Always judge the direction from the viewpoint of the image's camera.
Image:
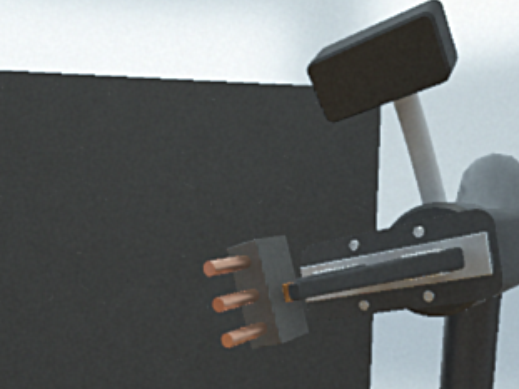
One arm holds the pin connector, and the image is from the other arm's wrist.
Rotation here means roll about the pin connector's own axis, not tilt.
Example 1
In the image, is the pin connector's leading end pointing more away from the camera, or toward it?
toward
